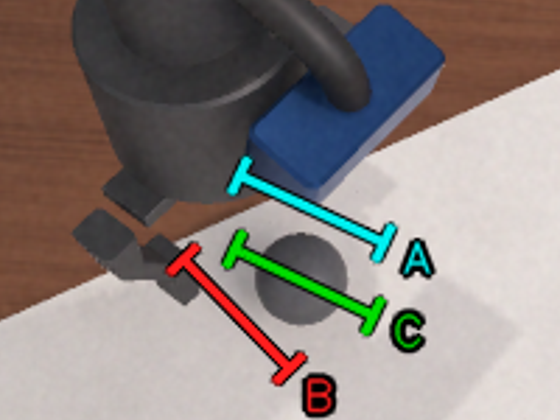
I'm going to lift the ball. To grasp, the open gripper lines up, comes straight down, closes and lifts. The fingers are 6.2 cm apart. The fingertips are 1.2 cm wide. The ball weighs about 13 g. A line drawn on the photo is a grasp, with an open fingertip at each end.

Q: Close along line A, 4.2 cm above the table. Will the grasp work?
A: No.
